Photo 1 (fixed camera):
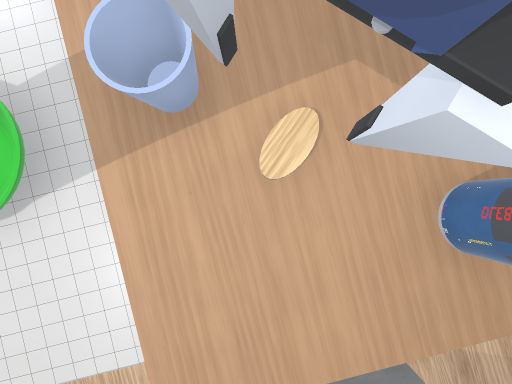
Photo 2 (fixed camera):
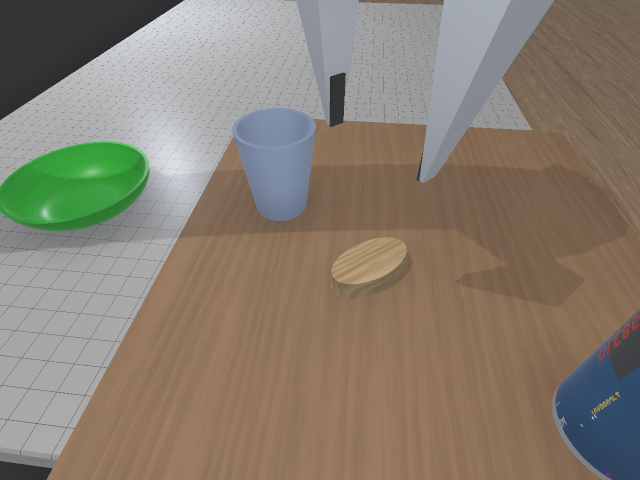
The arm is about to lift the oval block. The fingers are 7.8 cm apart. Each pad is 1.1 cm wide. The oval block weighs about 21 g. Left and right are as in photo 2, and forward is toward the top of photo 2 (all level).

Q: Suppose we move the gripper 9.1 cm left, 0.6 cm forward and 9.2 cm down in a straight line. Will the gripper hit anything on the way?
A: Yes.
